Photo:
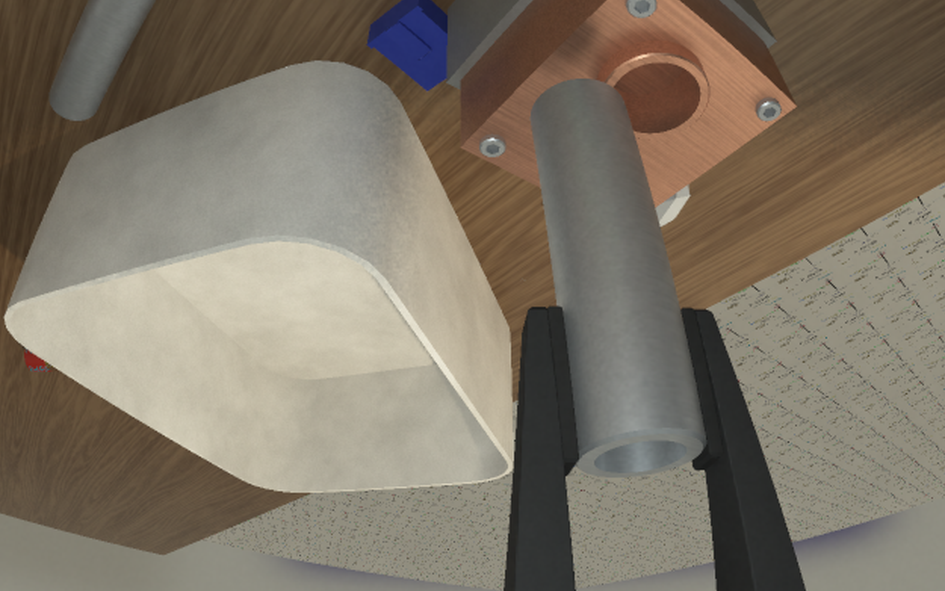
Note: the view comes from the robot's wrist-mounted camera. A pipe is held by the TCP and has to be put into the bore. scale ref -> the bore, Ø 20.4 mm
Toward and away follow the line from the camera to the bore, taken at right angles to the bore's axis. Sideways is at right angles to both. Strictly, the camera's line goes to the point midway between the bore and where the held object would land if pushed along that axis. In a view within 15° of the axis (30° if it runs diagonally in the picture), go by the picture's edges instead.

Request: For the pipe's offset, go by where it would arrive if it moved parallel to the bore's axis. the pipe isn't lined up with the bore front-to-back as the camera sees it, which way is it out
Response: forward, toward the camera

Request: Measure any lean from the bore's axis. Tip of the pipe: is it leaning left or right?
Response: Left.

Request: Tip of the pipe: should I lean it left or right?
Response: Right.

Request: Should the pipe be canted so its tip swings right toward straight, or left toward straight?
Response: Right

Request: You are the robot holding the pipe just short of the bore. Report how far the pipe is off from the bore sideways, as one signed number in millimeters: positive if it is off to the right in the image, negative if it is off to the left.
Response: -16.6 mm
